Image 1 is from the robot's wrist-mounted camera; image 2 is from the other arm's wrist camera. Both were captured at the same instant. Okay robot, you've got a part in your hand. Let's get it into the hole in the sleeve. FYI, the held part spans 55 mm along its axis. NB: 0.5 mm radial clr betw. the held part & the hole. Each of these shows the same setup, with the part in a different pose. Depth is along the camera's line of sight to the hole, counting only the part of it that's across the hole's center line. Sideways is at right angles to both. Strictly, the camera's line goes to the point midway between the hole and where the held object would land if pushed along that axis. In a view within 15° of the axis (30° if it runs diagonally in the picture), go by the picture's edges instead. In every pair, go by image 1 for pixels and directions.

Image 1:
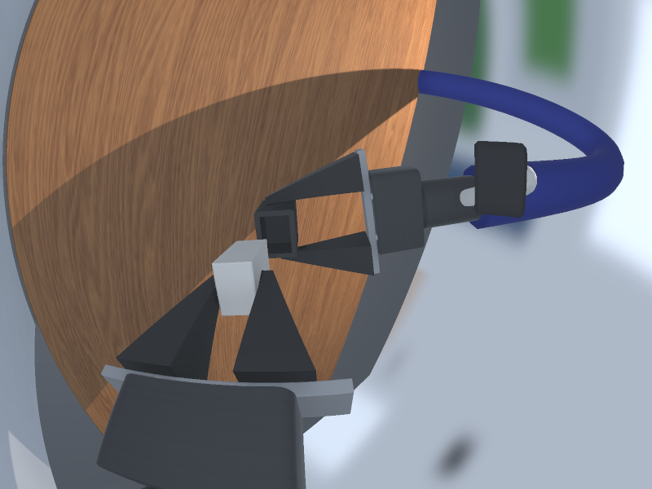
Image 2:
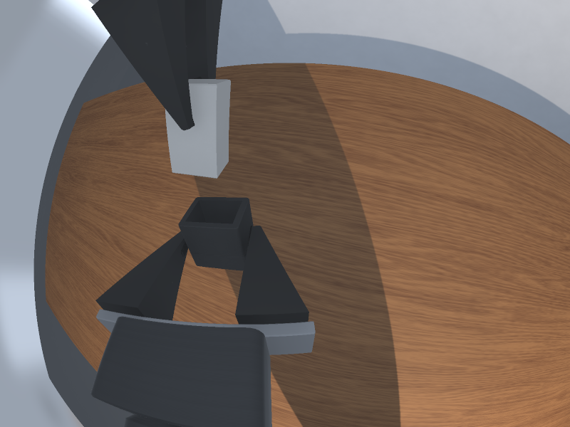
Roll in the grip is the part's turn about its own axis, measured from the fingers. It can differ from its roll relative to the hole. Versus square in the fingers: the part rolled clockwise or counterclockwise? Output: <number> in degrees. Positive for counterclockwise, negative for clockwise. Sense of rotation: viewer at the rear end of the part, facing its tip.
0

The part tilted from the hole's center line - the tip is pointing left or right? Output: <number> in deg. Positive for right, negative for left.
3

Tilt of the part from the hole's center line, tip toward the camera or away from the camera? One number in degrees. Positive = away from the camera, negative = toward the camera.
9

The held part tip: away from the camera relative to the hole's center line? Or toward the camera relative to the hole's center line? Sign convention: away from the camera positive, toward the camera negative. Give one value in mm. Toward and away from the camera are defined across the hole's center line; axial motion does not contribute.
15.1

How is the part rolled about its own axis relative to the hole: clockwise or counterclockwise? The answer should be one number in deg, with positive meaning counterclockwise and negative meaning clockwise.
0

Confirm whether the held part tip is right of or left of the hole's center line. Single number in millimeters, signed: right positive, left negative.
-9.6

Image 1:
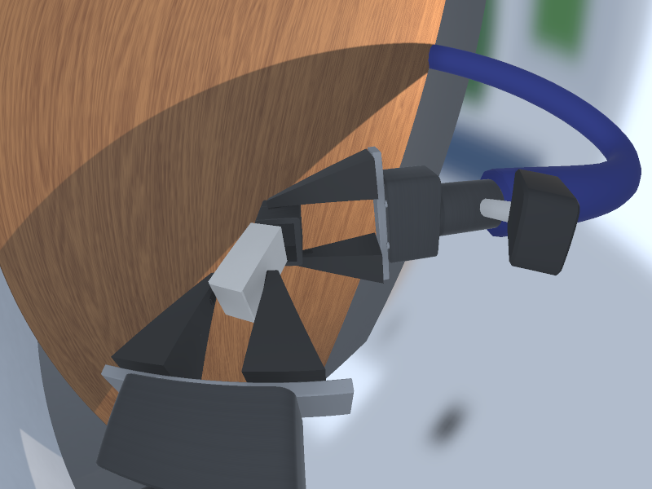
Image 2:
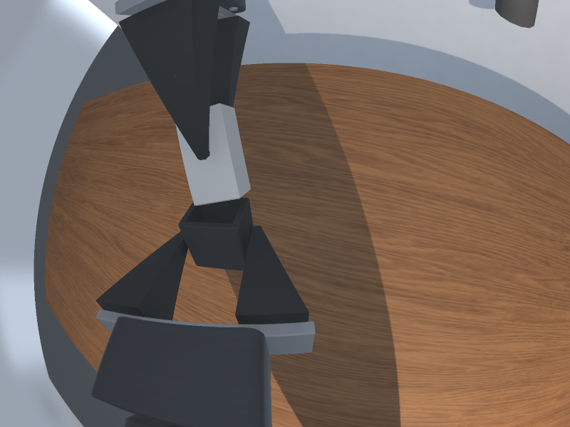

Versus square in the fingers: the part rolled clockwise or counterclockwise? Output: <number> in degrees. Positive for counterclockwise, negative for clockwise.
2

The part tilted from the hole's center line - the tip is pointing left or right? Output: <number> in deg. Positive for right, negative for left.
16

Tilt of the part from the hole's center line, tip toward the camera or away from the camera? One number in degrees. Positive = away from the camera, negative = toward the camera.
-15

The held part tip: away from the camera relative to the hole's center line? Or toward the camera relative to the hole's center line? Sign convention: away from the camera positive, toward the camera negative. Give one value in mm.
-4.1

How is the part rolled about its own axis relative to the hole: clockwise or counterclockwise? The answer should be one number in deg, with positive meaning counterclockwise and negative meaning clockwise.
0

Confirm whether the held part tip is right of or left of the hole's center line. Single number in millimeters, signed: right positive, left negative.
-7.1

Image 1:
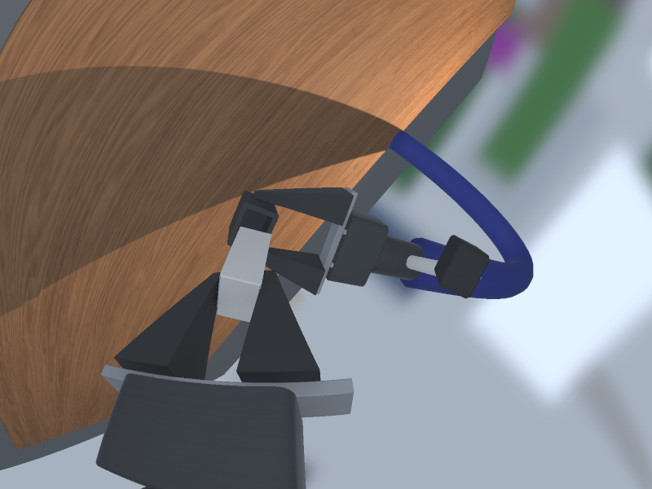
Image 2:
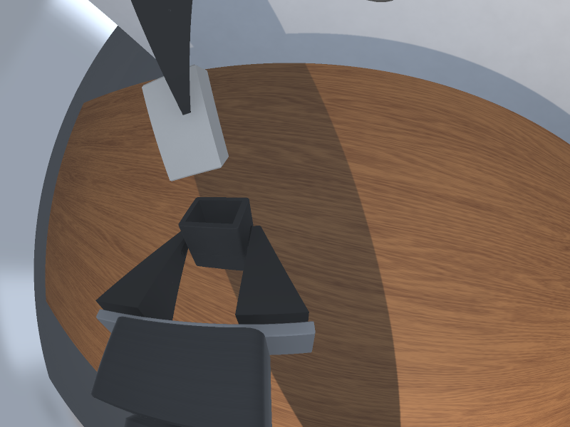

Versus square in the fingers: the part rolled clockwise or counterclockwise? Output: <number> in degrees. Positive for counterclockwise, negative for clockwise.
-20

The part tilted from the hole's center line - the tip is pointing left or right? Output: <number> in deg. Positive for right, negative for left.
12

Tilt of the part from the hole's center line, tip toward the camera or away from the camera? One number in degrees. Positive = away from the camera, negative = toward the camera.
-5

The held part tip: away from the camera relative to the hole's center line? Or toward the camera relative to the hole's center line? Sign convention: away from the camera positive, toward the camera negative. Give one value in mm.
1.6

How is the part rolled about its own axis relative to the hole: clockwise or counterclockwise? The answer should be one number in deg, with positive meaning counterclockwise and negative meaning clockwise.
11

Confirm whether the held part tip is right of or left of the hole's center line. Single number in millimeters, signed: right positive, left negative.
-1.5
